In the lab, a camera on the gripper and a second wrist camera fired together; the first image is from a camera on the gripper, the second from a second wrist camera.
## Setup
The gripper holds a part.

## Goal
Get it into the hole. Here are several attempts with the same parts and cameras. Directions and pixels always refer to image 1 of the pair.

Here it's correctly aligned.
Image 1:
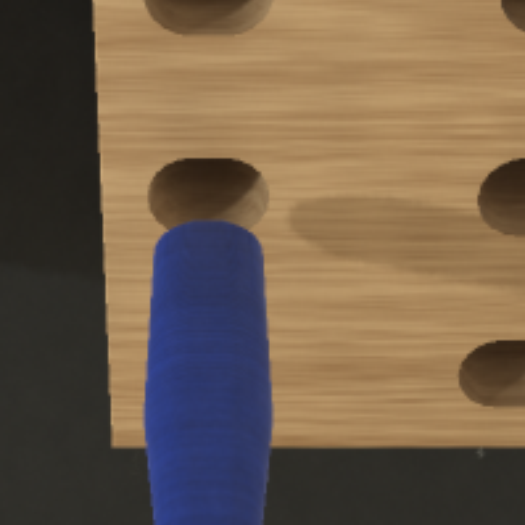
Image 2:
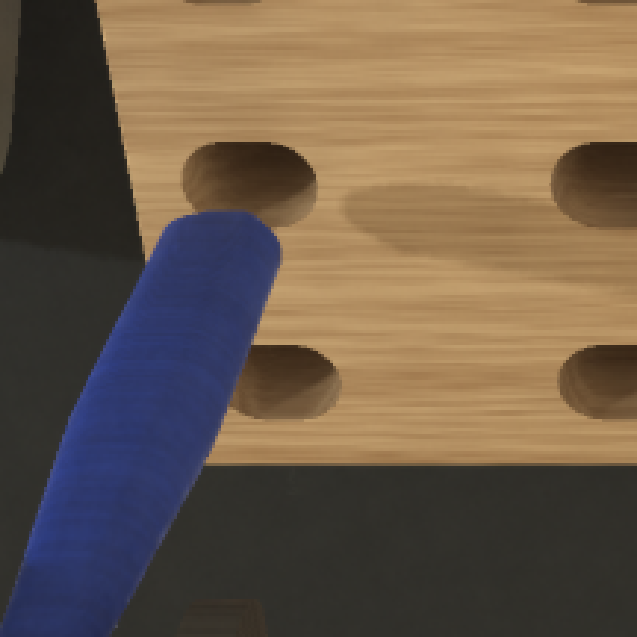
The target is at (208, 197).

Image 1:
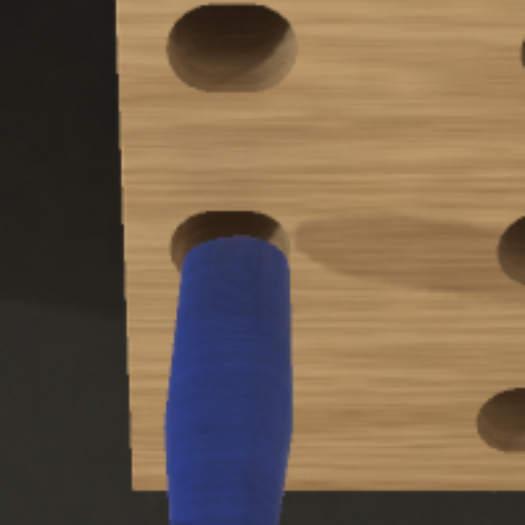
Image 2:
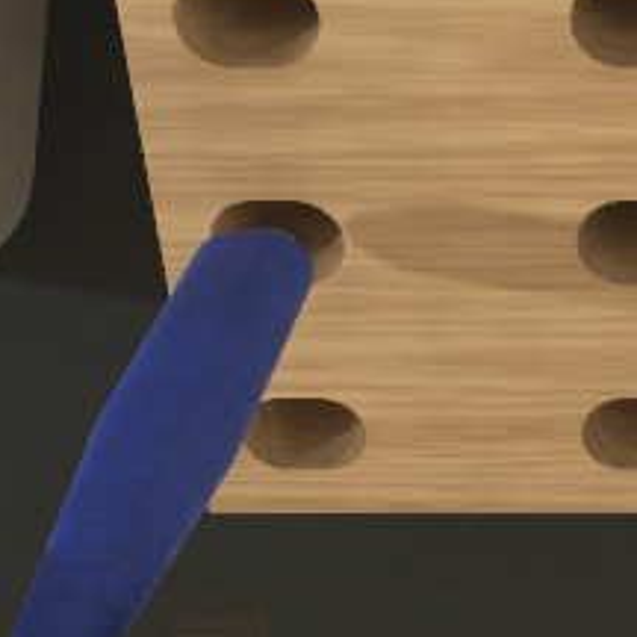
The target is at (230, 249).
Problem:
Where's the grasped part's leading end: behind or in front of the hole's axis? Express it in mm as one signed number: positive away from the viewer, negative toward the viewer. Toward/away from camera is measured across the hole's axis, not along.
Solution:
-4.7
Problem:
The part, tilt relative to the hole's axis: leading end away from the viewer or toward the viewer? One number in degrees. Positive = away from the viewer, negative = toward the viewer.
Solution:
3
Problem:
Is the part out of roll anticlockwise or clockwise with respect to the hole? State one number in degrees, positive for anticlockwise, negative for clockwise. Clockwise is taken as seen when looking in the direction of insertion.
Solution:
4
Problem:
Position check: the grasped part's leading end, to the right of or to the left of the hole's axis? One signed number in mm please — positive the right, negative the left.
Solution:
0.8

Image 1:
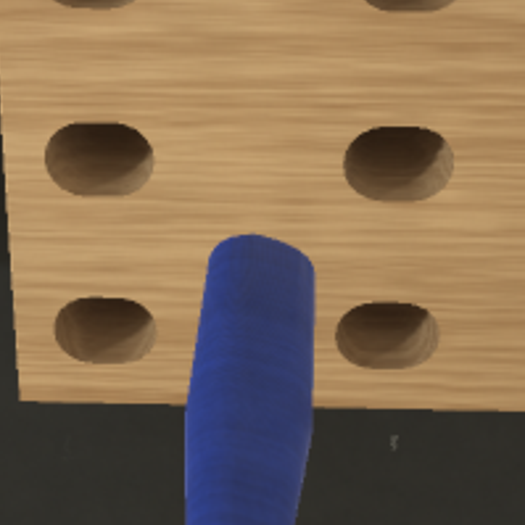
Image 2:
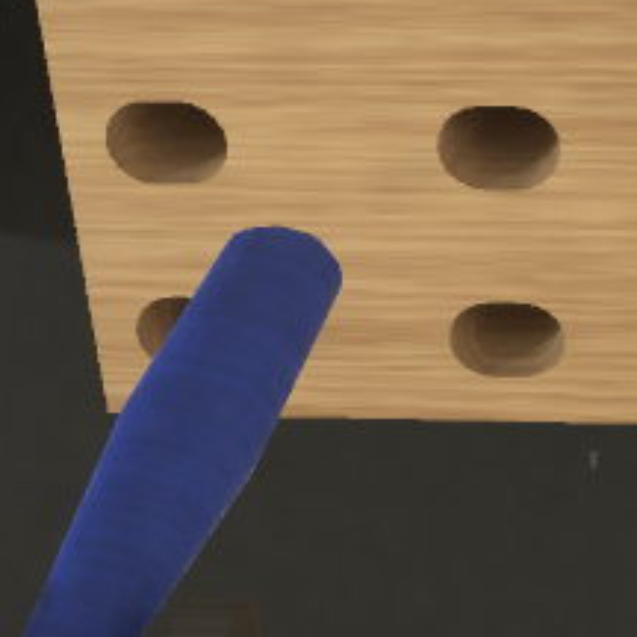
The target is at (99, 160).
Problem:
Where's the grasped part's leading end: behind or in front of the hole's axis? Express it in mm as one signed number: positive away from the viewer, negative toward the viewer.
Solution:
-3.8
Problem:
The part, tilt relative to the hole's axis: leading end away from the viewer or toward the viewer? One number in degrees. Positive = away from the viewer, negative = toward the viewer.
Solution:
-2
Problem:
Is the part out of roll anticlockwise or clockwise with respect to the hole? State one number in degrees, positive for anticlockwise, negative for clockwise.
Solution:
-15
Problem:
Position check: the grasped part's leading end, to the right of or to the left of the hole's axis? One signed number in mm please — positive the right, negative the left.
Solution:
25.0

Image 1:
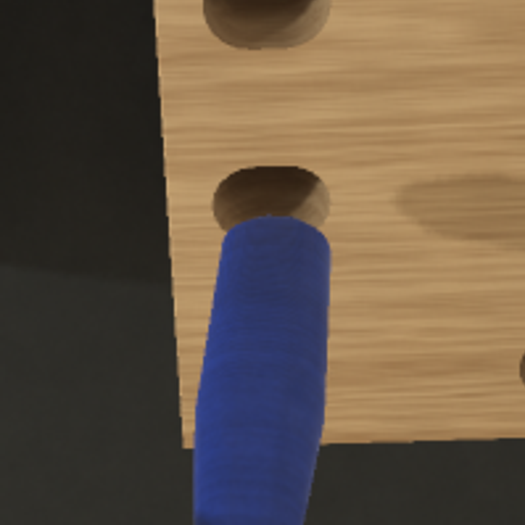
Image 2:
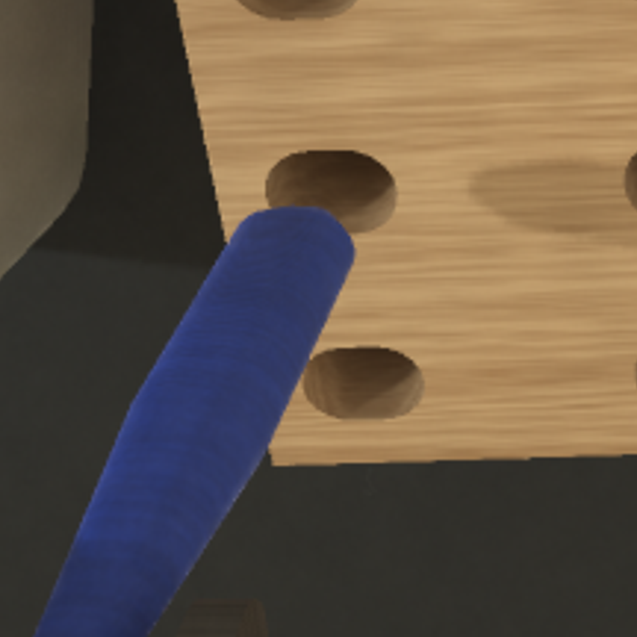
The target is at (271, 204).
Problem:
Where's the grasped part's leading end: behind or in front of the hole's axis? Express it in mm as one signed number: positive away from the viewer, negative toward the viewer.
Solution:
-4.8
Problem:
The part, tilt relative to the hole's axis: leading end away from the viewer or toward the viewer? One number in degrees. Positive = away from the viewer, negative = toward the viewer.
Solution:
0
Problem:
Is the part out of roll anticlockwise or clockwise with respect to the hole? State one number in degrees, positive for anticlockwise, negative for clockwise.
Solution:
-1
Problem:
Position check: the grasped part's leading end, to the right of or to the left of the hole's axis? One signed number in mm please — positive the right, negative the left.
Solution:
0.5
